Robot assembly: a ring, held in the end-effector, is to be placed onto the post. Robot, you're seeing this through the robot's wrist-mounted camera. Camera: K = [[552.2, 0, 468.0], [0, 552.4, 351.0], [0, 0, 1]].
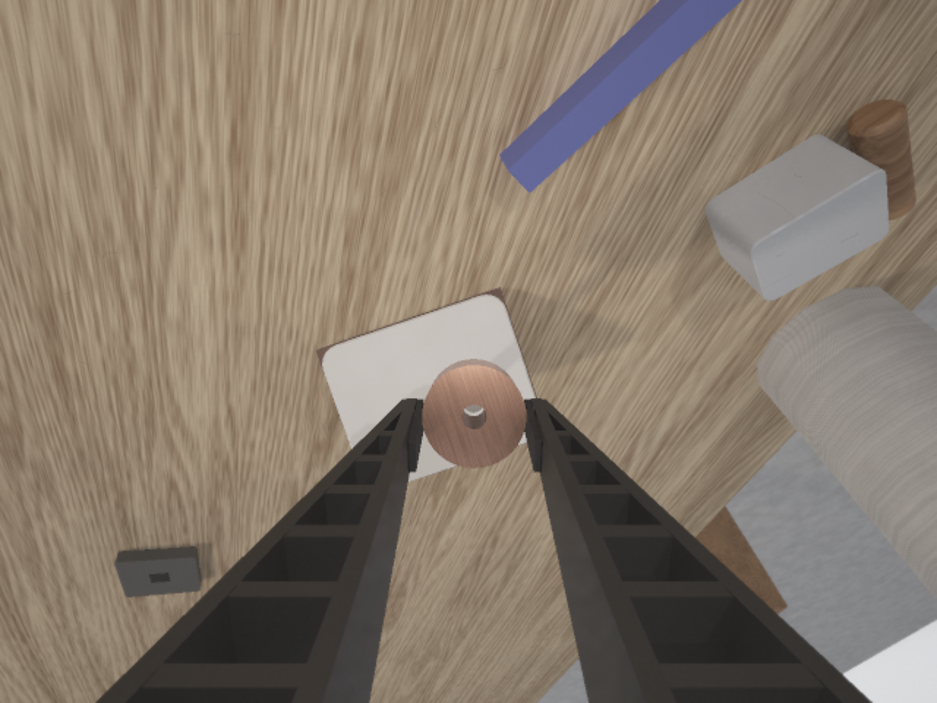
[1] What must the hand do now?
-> It's lined up and straight, so guide it straight on.
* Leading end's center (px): [473, 405]
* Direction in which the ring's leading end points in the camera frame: [0.00, -0.08, 1.00]
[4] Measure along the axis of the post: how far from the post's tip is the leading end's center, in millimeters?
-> Can't tell exactly when looking along the axis: probably 0 to 9 mm. A look from the side would help.
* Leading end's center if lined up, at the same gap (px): [473, 405]
